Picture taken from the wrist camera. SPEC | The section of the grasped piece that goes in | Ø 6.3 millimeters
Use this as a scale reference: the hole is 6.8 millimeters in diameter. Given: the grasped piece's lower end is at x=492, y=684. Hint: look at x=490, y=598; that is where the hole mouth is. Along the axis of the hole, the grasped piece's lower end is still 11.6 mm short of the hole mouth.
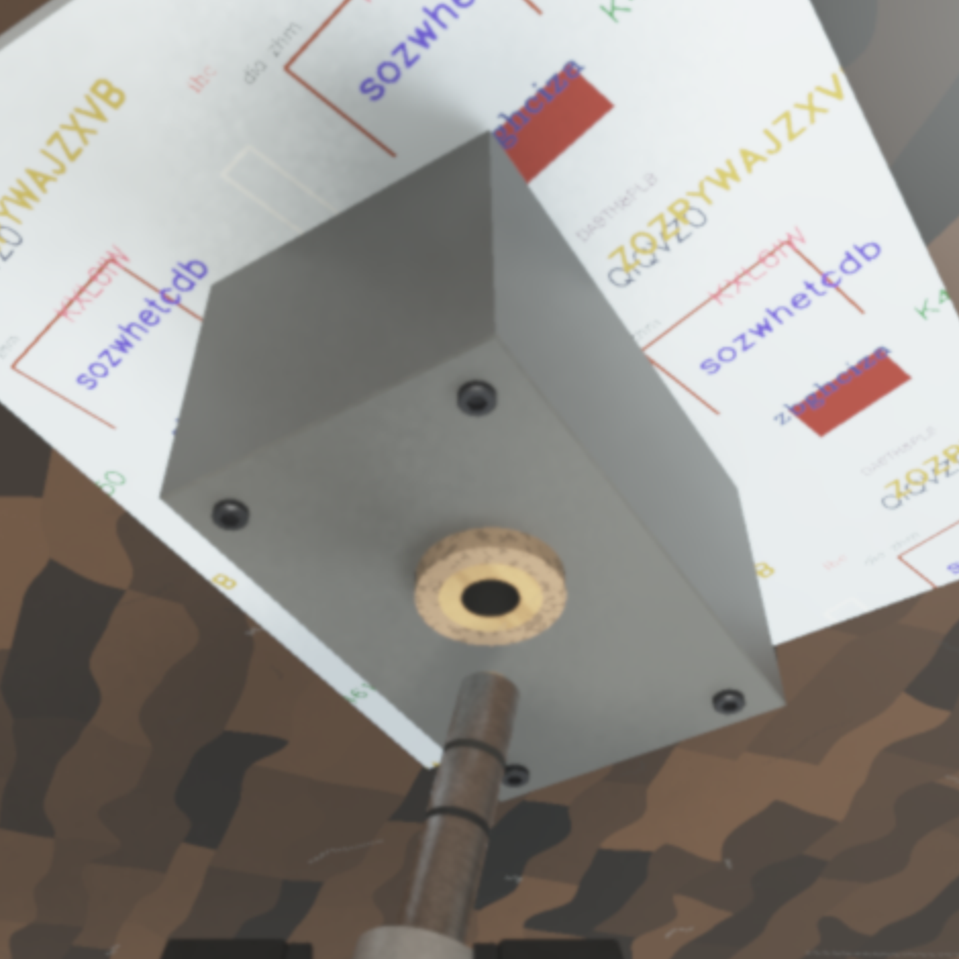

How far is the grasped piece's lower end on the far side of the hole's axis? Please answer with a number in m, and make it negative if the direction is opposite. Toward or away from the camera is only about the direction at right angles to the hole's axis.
-0.0001
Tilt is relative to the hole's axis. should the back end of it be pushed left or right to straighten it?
right
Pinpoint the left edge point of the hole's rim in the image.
x=460, y=598
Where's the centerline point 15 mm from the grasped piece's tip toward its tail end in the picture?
x=461, y=810
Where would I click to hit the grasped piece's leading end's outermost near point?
x=492, y=671
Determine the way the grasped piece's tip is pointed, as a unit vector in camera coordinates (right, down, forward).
[0.22, -0.65, 0.73]
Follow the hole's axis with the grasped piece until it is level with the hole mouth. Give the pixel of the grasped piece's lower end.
x=490, y=597
